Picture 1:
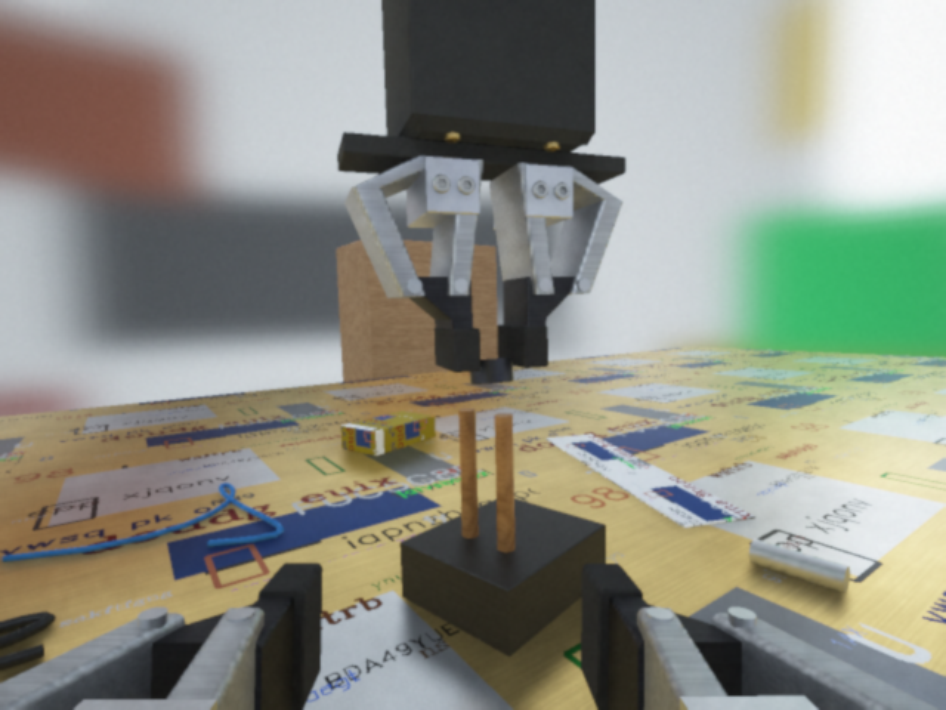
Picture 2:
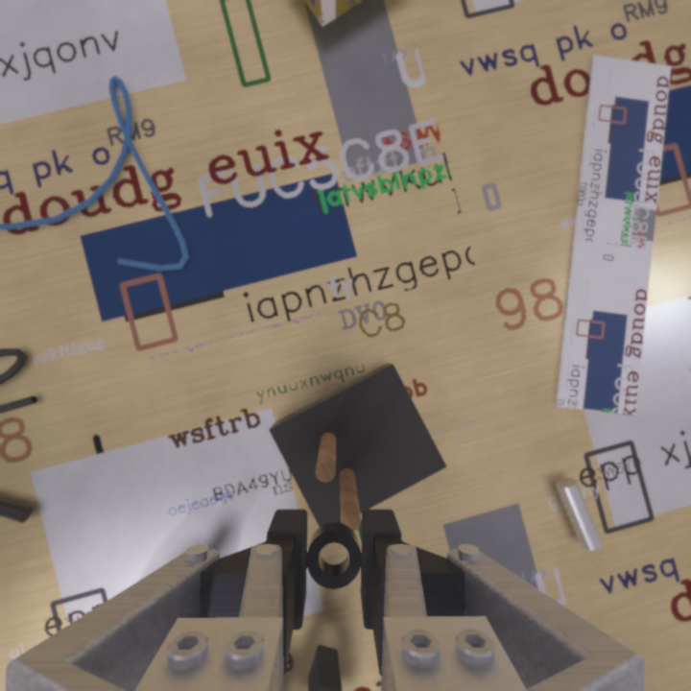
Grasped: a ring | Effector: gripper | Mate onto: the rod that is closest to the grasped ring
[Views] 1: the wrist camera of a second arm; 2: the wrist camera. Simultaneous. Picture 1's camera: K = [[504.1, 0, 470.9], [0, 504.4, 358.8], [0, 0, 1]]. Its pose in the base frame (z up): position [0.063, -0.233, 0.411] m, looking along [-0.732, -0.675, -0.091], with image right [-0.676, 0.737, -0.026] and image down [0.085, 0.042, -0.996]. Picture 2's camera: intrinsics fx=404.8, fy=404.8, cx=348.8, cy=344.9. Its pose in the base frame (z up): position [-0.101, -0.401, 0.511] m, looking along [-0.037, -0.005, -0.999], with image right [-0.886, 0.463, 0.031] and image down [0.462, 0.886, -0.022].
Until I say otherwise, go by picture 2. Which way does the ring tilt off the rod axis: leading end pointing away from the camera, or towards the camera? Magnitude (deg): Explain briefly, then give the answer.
Leading end at (334, 549)
10 mm back along its center line: (334, 561)
If it were straight, that would be at (334, 566)
The difference has a component of 4.8 px towards the camera
At about 3.62 px/mm, that's 4.8 / 3.62 = 1.3 mm
Its rear end leans asin(1.3 / 10) = 7° that way, so its leading end points away from the camera
=> away, 7°
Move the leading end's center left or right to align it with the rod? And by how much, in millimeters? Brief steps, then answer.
Leading end at (334, 549), rod at (350, 521)
Gap along the axis ≈ 12.7 mm
Pushed straight on, it lands at (334, 530)
Its miss has a component of 16.8 px left
Scale that way ≈ 2.98 px/mm
Offset = 16.8 / 2.98 = 5.6 mm
=> right, 5.6 mm
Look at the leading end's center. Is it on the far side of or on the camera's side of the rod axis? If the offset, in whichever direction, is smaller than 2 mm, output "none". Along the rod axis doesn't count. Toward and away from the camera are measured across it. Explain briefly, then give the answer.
Picture 2: leading end at (334, 549), rod at (350, 521)
Picture 1: leading end at (492, 383), rod at (503, 415)
Let g be the gap along the axis, d the offset away from picture 2's camera, and s the offset to the right in picture 2
s ≈ -5.6 mm
In picture 2 it looks 7.3 mm out along the axis: 0.38 g + 0.92 d + 0.05 s = 7.3
In picture 1 it looks 11.4 mm out along the axis: 0.98 g - 0.18 d + 0.09 s = 11.4
Solving: g = 12.7 mm, d = 3.0 mm
=> far side
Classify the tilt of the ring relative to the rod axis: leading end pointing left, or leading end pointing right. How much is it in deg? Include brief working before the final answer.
Leading end at (334, 549)
10 mm back along its center line: (334, 561)
If it were straight, that would be at (334, 566)
The difference has a component of 0.2 px right
At about 3.58 px/mm, that's 0.2 / 3.58 = 0.1 mm
Its rear end leans asin(0.1 / 10) = 1° that way, so its leading end points left
=> left, 1°
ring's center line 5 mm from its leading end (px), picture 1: (491, 369)
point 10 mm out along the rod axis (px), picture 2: (352, 534)
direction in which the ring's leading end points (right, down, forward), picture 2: [-0.03, 0.15, 0.99]
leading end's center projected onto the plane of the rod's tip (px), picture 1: (493, 418)
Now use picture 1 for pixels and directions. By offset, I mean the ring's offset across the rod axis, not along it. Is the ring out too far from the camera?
No
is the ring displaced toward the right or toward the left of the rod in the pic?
toward the left
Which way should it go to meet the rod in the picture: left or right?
Right
